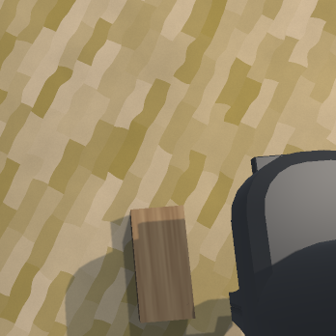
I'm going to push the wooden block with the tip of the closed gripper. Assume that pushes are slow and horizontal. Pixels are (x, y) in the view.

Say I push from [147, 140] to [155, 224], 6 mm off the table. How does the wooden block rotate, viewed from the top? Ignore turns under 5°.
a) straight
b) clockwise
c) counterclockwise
a
